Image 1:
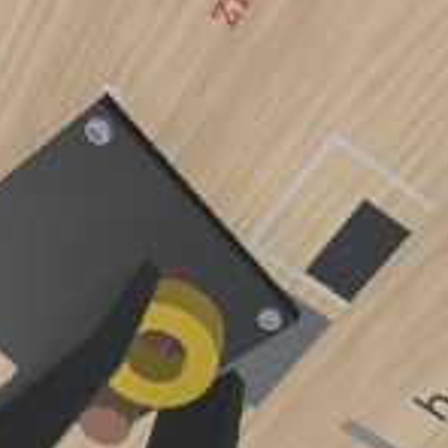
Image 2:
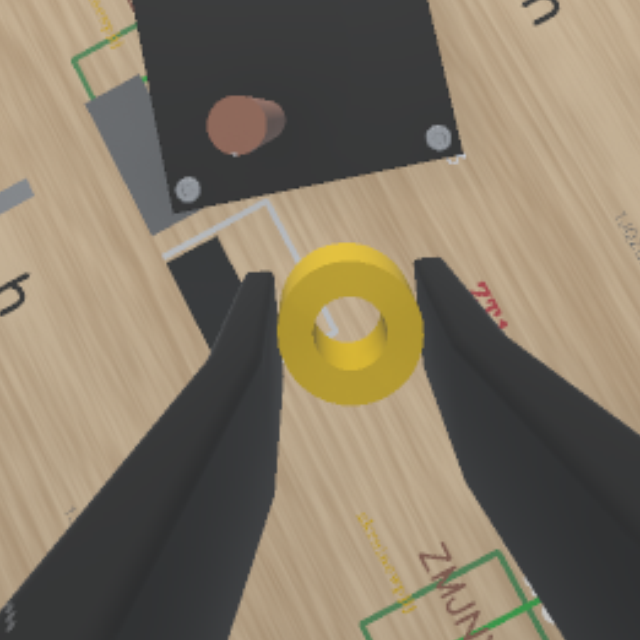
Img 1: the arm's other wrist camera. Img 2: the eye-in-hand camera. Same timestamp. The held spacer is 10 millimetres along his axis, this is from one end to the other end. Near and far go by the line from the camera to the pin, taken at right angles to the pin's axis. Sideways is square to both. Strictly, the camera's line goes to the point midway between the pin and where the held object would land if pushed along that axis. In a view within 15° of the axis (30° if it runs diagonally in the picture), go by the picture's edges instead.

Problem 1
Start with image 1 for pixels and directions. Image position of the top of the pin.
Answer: x=104, y=426
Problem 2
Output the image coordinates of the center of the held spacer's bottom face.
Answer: x=166, y=329
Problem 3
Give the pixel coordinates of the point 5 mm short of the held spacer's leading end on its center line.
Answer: x=161, y=343
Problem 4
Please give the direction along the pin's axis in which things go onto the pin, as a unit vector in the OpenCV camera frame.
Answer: [0.08, -0.53, 0.85]
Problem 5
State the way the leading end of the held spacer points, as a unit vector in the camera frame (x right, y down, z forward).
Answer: [0.00, -0.48, 0.88]
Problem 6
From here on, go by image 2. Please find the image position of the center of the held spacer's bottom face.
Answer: x=346, y=308
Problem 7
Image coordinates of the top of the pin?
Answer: x=236, y=125
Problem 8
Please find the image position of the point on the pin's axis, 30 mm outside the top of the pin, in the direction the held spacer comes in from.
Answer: x=209, y=129
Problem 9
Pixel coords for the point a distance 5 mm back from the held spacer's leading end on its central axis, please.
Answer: x=348, y=320
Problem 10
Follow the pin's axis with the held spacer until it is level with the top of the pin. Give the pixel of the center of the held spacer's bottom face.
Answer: x=345, y=298
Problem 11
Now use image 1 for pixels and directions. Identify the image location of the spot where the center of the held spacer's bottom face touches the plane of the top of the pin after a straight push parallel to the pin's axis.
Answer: x=175, y=312
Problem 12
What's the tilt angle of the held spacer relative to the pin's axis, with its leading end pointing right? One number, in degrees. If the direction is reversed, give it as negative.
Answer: -2
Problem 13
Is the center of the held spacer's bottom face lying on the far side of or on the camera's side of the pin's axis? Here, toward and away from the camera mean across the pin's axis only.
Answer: Camera's side
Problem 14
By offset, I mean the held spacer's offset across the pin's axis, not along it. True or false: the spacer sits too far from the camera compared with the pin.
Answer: False
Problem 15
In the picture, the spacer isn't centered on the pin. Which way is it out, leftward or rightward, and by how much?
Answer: Rightward, 2.6 mm
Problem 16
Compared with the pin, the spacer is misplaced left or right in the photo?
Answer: Right
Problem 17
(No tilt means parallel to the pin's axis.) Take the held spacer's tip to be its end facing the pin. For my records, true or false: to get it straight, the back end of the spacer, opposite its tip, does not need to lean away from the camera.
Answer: False
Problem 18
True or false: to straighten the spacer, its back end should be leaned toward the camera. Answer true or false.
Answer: false
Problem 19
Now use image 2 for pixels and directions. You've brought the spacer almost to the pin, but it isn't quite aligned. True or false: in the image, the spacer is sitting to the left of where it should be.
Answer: False
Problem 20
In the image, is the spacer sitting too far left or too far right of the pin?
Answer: Right
